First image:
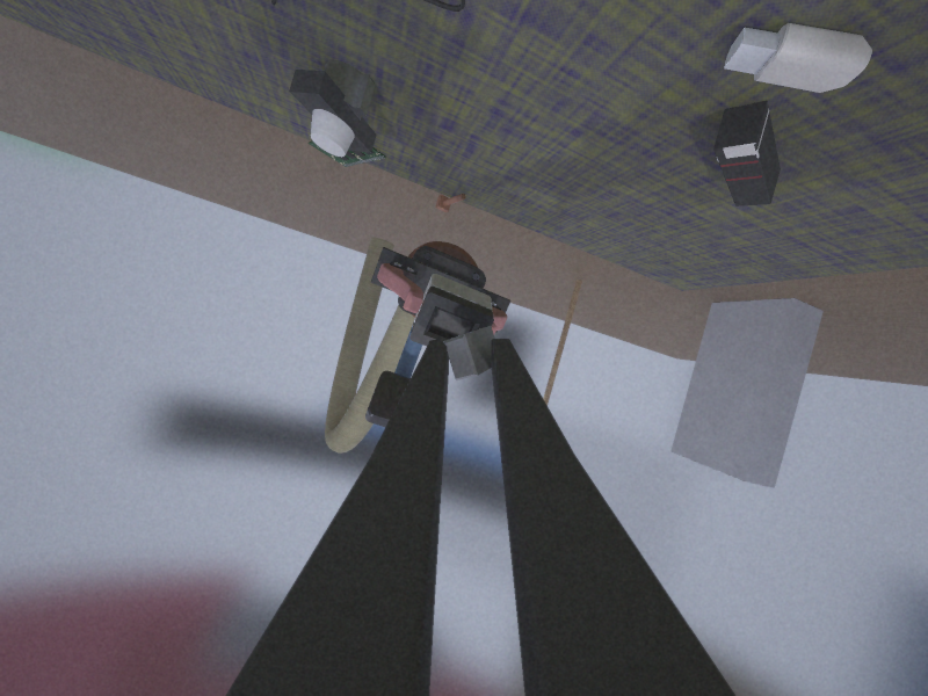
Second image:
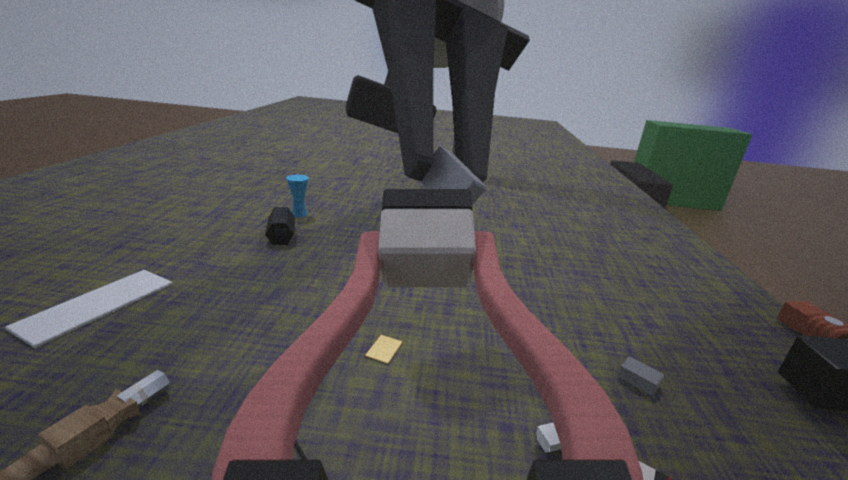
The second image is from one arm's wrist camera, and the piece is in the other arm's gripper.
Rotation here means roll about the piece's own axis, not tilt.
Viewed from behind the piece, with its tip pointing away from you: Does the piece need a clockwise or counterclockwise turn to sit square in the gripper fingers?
Clockwise

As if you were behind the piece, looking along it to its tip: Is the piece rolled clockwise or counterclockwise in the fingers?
Counterclockwise

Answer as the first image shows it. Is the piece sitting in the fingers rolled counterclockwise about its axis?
Yes

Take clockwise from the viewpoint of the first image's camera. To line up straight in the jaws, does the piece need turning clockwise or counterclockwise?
Clockwise
